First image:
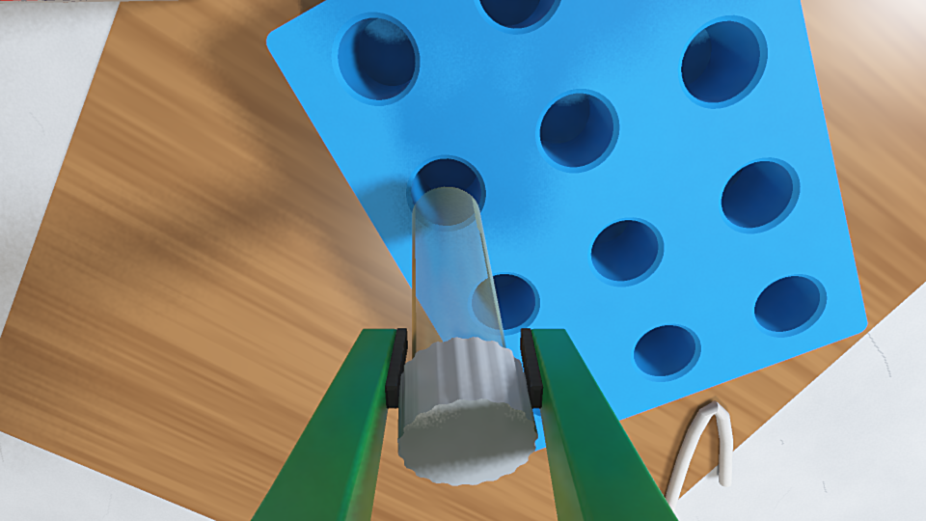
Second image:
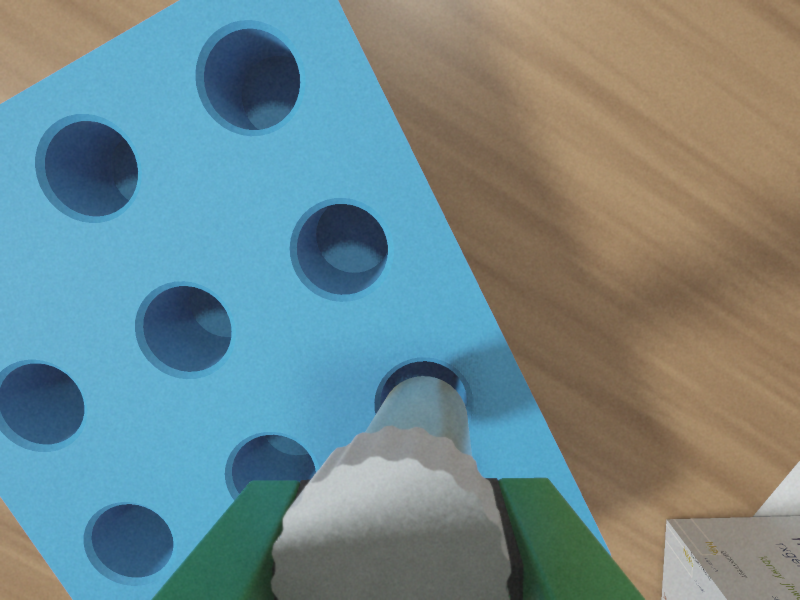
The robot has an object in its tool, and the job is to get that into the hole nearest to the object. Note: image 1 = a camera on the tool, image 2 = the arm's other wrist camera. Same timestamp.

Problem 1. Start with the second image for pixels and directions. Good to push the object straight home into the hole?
Not yet. Swing the object's back end 4 deg to the right and 11 deg away from the viewer, pivoting on its leading end. Shift the object 1.8 mm away from the viewer. Then slide it straight in.
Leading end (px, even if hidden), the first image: (445, 215)
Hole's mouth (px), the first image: (446, 194)
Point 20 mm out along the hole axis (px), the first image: (443, 219)
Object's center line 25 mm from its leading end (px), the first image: (451, 272)
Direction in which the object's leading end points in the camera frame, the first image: [-0.08, -0.58, 0.81]
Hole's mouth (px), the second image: (423, 404)
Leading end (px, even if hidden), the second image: (424, 418)
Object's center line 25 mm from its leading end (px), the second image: (417, 449)
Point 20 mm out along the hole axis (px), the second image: (427, 443)
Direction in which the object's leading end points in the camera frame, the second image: [0.09, -0.01, 1.00]
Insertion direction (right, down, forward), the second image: [0.01, -0.21, 0.98]
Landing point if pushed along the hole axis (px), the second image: (422, 397)
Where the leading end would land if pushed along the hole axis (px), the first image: (447, 200)
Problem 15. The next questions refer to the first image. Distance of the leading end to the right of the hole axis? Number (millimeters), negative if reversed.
0.5
